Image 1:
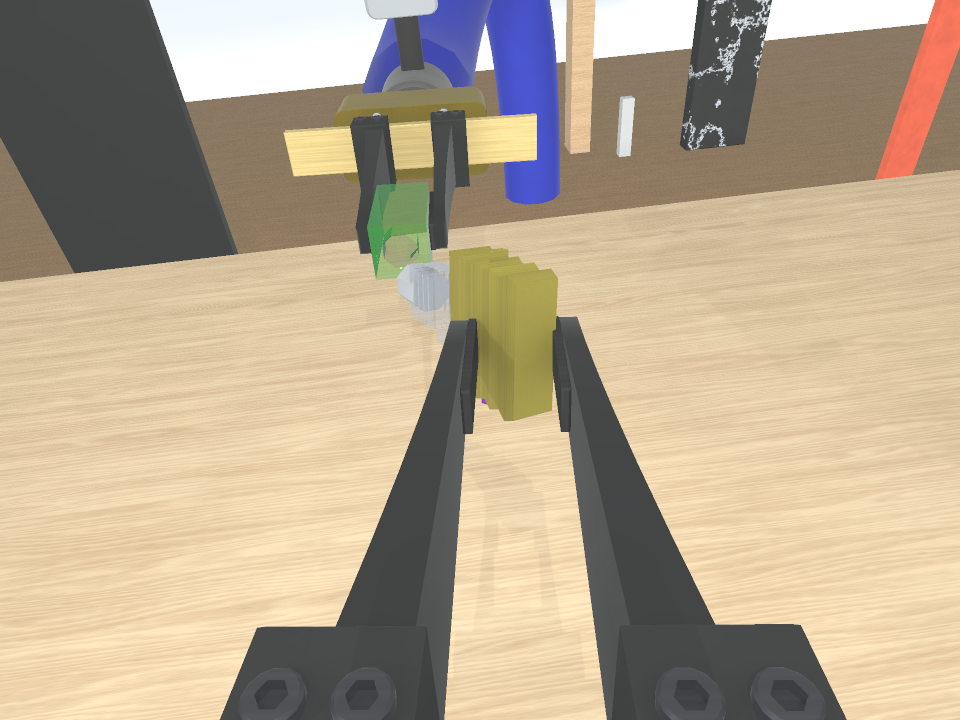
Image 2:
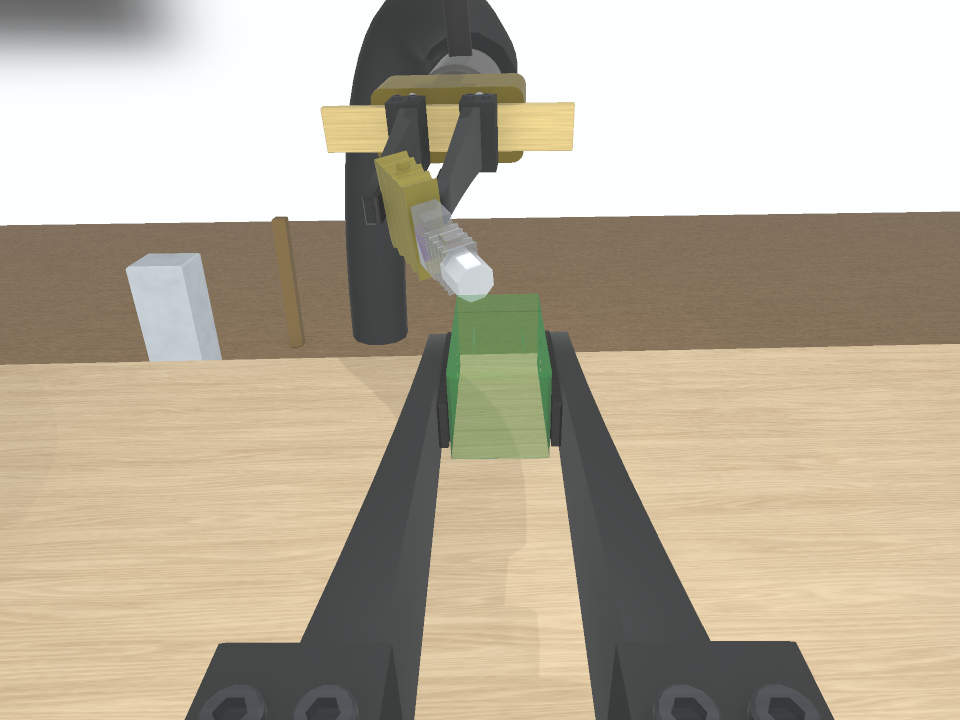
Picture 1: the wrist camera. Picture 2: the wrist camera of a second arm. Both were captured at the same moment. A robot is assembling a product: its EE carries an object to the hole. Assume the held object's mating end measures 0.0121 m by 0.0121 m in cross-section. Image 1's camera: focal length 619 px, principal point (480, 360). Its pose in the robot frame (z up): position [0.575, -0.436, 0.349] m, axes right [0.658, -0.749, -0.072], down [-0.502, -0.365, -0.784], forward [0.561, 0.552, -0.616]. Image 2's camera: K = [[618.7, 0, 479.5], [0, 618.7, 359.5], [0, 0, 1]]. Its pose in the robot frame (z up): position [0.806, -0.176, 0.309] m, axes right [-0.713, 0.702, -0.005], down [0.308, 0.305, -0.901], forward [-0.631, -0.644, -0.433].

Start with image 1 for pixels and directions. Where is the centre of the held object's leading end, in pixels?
(414, 281)
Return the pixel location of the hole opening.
(400, 252)
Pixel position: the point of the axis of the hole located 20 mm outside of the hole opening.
(397, 279)
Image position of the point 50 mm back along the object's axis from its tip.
(493, 327)
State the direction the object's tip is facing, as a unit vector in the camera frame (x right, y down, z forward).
[-0.49, -0.33, 0.81]
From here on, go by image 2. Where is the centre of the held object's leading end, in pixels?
(476, 284)
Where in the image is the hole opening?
(498, 331)
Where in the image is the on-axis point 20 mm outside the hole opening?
(497, 301)
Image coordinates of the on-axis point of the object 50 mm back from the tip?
(414, 217)
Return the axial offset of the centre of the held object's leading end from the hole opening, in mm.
27.7 mm
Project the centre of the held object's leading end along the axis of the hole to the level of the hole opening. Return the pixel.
(473, 322)
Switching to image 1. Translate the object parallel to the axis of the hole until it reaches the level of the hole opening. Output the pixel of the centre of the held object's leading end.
(417, 244)
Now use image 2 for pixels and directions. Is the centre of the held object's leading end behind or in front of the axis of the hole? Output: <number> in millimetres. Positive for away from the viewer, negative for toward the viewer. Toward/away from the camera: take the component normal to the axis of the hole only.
-2.3
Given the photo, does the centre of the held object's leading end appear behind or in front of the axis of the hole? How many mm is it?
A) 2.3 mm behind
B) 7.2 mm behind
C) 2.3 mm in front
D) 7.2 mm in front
C
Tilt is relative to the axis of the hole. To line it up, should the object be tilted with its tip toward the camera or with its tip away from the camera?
Tilt it 10° with its tip toward the camera.
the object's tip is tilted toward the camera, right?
no
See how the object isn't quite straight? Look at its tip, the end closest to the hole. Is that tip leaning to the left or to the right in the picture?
Right
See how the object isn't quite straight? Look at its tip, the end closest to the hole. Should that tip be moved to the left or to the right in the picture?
Left
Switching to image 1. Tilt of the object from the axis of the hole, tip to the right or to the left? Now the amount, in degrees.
Left, 24°
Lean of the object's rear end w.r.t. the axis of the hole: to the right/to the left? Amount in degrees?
Right, 24°
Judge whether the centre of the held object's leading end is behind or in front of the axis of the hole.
In front
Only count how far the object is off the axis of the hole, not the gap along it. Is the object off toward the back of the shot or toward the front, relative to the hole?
Toward the front
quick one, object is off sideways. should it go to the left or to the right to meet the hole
to the left
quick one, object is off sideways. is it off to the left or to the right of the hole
to the right
